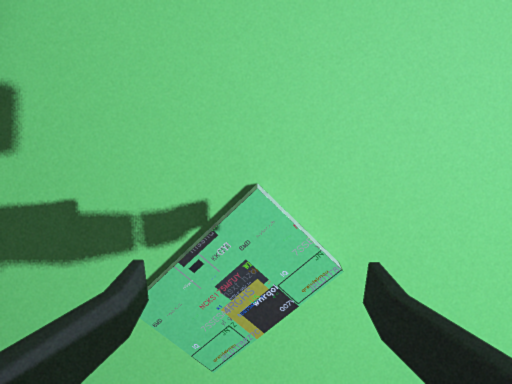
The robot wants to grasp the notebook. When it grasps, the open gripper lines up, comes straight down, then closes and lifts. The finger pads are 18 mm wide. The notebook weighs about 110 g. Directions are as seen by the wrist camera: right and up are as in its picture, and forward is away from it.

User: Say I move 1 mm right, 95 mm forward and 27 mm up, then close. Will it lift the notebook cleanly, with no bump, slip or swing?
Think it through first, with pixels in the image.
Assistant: Open fingertips: [198, 200] and [316, 201]
Their height above the table: 7 mm
Way in: clear.
The fingers overlap it by 5 mm from their tips.
They meet a corner or a slope.
That's too steep for friction to hold.
Answer: No

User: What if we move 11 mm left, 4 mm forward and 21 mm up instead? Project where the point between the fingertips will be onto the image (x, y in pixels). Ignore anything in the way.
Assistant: [225, 223]

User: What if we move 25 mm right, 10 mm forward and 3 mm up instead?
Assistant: [319, 268]

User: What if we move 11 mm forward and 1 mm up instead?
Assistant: [255, 272]

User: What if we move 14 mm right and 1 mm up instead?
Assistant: [292, 278]

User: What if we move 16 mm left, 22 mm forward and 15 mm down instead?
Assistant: [219, 301]

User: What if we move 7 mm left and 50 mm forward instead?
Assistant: [243, 254]

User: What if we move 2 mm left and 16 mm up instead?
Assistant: [249, 237]

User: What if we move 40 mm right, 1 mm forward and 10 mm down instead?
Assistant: [363, 307]
